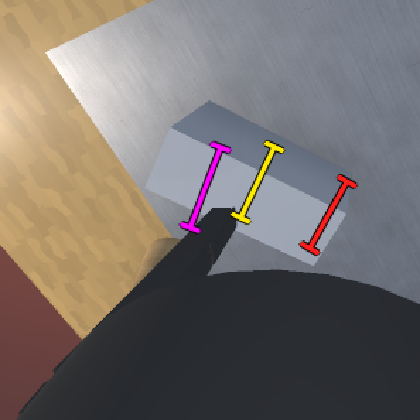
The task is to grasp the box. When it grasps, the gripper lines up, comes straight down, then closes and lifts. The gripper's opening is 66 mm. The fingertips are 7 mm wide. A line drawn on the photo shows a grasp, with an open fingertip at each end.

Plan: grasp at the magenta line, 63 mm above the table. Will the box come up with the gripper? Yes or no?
No
